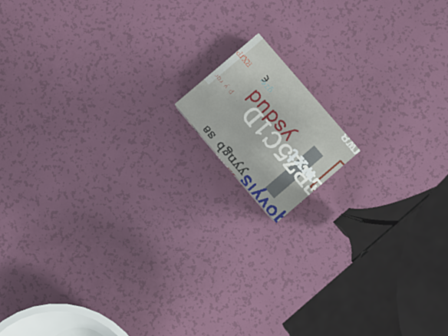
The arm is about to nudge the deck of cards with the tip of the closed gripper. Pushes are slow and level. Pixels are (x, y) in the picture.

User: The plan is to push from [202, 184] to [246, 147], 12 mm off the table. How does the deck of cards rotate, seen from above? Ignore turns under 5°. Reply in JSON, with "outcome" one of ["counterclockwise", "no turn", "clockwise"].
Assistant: {"outcome": "no turn"}
